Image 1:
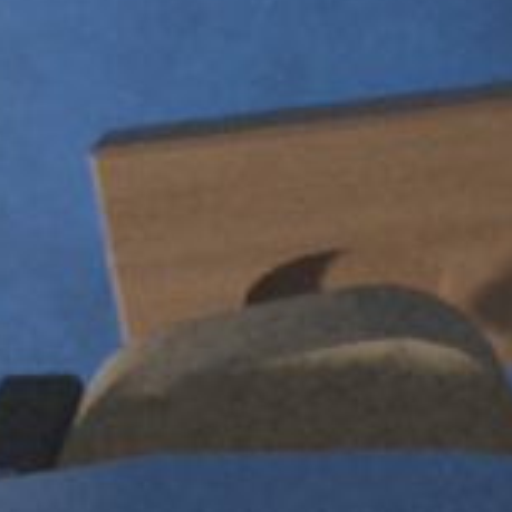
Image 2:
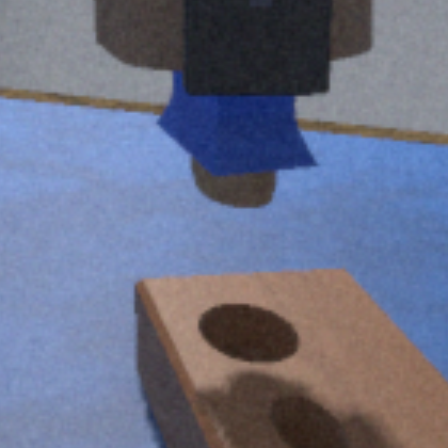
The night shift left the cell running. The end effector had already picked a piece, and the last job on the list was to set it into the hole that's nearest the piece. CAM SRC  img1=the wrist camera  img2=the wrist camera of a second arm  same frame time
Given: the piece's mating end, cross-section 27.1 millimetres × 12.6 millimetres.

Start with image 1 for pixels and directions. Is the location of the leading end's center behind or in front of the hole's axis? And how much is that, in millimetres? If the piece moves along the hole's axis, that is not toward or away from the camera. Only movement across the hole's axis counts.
1 mm behind
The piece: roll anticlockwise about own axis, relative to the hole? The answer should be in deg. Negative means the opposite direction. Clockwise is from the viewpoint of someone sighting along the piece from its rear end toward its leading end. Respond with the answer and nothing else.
5
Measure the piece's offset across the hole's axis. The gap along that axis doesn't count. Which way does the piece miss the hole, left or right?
left
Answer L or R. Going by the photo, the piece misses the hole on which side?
L
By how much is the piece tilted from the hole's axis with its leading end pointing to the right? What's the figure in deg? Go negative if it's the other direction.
-1
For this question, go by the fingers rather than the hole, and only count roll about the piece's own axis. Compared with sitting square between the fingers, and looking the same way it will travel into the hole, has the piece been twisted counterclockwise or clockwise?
counterclockwise
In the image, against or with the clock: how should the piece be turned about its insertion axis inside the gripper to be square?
with the clock
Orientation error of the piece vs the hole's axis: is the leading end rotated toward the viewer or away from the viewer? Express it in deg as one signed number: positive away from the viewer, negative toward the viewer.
-2
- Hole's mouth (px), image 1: (345, 300)
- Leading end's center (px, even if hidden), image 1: (297, 377)
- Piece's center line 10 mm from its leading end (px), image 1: (300, 415)
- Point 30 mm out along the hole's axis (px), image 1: (358, 388)
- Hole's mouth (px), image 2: (248, 331)
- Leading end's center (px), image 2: (233, 188)
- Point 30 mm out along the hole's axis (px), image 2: (249, 152)
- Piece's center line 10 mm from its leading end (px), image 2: (232, 129)
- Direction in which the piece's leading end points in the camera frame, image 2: [0.03, 0.94, 0.35]
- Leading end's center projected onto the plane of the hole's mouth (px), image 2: (232, 318)
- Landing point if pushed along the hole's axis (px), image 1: (297, 313)
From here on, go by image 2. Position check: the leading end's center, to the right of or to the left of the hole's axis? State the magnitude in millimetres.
3 mm left
